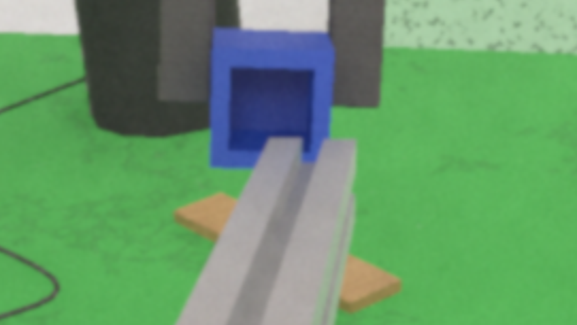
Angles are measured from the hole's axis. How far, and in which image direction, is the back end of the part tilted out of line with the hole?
7° to the left
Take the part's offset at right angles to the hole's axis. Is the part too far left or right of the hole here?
right
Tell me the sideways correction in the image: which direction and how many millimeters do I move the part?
Left, 7.0 mm
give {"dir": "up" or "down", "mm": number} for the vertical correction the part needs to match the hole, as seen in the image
{"dir": "up", "mm": 9.4}
